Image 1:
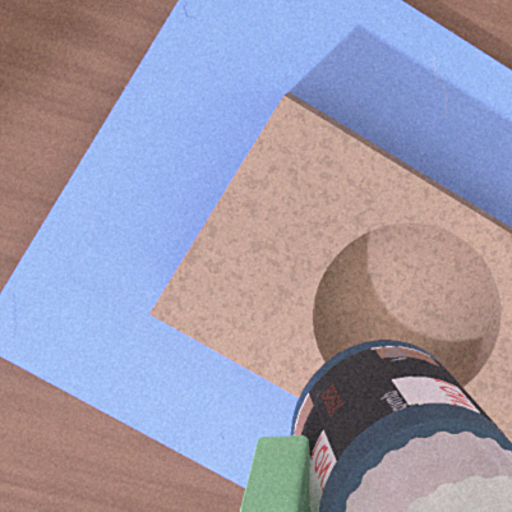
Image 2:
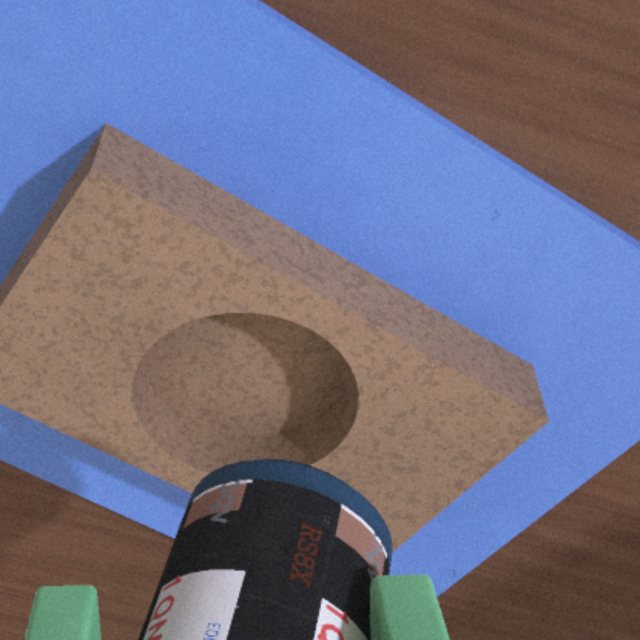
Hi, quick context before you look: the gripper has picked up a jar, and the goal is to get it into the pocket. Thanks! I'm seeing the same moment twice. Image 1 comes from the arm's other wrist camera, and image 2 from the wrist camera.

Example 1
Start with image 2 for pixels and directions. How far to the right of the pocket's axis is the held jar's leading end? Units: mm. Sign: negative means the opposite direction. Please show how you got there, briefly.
Leading end at x=291, y=521, pocket at x=244, y=400
Gap along the axis ≈ 31.5 mm
Pushed straight in, it lands at x=291, y=369
Its miss has a component of 45.7 px to the right
Scale that way ≈ 5.9 px/mm
Offset = 45.7 / 5.9 = 7.7 mm
So: 7.7

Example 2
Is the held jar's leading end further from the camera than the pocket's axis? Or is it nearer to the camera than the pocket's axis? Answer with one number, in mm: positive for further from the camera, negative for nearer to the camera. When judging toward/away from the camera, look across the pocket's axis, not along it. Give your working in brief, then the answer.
Image 2: leading end at x=291, y=521, pocket at x=244, y=400
Image 1: leading end at x=375, y=420, pocket at x=407, y=315
Let g be the gap along the axis, d the offset away from image 2's camera, and s the offset to the right in image 2
s ≈ 7.7 mm
In image 2 it looks 16.4 mm out along the axis: 0.7 g + 0.72 d - 0.02 s = 16.4
In image 1 it looks 15.6 mm out along the axis: 0.32 g - 0.93 d - 0.19 s = 15.6
Solving: g = 31.4 mm, d = -7.5 mm
So: -7.5

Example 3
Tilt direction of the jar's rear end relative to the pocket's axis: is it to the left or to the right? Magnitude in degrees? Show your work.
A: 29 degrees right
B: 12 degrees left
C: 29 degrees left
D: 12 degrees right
Leading end at x=291, y=521
10 mm back along its center line: x=275, y=581
If it were straight, that would be at x=290, y=582
The difference has a component of 14.9 px to the left
At about 7.52 px/mm, that's 14.9 / 7.52 = 2.0 mm
Its rear end leans asin(2.0 / 10) = 12° that way, so its leading end points to the right
So: B

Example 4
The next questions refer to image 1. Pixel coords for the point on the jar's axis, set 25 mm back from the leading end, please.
x=415, y=491

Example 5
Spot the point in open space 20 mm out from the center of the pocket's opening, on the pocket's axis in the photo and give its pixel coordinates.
x=415, y=350

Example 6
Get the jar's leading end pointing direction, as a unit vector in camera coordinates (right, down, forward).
[-0.28, -0.08, 0.96]

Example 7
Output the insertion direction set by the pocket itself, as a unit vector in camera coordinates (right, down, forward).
[-0.09, -0.10, 0.99]

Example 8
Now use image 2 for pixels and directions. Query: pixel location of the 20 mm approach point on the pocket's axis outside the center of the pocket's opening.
x=239, y=491

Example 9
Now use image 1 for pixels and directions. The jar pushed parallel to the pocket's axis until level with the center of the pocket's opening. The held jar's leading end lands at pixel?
x=370, y=353
